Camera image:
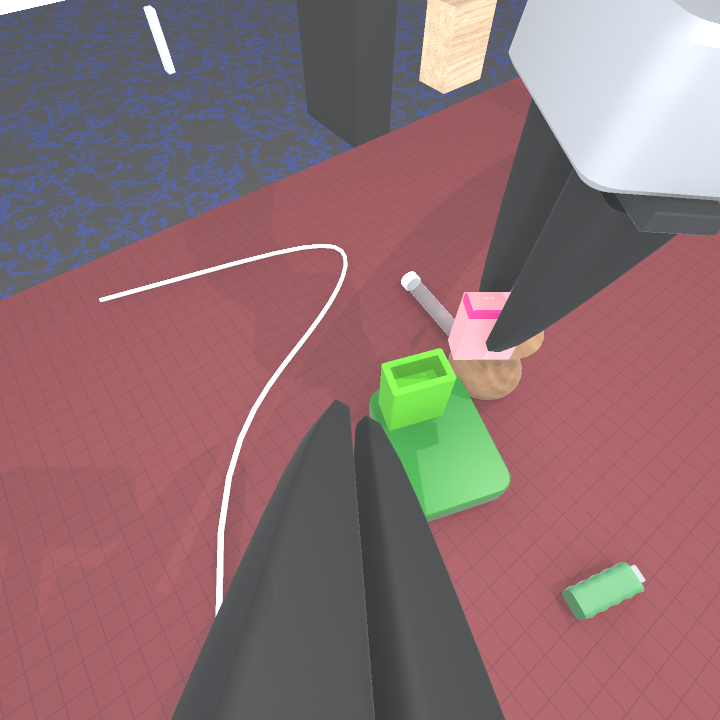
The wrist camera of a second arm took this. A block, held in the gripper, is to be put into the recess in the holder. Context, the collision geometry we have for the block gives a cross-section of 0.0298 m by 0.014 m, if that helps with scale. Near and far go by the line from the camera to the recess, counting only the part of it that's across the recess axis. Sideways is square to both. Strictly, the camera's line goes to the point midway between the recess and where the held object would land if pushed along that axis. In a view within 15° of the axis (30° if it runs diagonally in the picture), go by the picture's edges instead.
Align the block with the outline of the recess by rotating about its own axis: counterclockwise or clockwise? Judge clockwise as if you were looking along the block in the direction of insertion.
counterclockwise
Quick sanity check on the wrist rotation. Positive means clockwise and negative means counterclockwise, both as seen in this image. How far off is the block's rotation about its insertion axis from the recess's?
14°
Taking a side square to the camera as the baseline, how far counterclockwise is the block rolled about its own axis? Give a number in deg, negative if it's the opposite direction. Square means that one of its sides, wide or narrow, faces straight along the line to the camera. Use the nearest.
31
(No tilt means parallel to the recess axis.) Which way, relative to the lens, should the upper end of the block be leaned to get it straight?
Toward the lens
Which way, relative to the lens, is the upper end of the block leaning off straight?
Away from the lens
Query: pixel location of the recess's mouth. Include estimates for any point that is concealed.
(418, 371)
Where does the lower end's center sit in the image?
(477, 350)
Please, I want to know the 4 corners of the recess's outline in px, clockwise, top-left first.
(389, 367), (437, 354), (447, 374), (398, 388)
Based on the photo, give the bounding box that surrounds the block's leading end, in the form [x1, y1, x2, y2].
[449, 341, 506, 359]
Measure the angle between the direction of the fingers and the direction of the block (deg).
7 deg
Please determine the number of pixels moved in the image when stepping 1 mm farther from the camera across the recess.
1.4
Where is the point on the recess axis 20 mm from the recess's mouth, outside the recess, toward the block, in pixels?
(422, 352)
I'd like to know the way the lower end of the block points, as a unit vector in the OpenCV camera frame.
[-0.05, 0.63, 0.77]
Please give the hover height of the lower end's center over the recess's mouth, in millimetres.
25.1 mm
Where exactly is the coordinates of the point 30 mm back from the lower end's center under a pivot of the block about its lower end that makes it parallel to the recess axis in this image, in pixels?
(492, 314)
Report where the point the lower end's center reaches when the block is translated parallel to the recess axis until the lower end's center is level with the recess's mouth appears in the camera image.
(467, 374)
